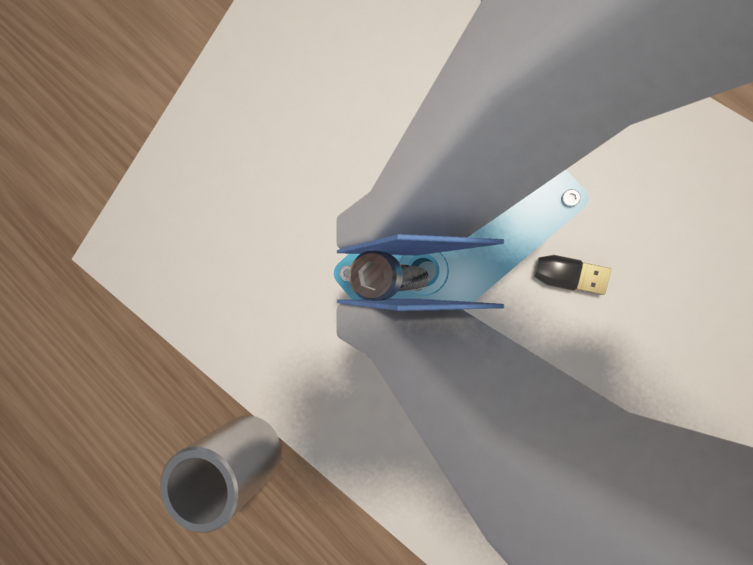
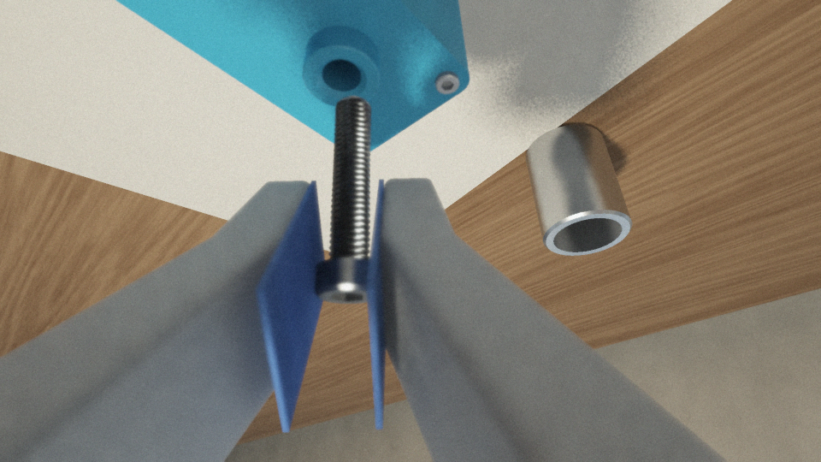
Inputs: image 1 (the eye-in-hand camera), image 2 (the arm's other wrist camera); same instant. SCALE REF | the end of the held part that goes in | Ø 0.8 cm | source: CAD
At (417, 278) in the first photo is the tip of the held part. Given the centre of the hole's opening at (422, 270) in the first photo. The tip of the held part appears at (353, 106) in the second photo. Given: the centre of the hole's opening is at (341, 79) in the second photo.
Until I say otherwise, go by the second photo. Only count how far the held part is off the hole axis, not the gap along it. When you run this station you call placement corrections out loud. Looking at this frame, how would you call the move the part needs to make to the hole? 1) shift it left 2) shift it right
1

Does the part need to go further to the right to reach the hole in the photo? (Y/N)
N

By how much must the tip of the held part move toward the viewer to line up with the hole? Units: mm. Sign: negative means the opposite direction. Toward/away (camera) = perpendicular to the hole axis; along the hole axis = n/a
0

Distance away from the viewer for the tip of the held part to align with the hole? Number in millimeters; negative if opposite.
0

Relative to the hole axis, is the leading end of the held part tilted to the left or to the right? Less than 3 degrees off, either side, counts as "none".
none

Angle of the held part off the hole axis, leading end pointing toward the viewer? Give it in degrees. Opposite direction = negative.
10

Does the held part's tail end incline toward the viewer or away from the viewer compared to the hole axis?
Away
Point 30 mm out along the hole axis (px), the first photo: (414, 267)
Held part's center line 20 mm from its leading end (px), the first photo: (399, 277)
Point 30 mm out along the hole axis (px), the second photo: (333, 184)
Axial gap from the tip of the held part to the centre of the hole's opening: 8 mm
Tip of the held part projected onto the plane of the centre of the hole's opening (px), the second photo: (354, 82)
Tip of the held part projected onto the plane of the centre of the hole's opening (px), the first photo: (419, 278)

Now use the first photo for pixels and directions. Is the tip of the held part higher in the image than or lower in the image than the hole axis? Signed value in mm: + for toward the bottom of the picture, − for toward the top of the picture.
3

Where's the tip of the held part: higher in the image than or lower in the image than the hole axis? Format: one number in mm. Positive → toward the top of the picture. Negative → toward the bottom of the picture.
-3

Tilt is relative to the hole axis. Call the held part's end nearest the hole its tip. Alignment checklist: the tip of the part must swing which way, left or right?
left

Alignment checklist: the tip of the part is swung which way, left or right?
right
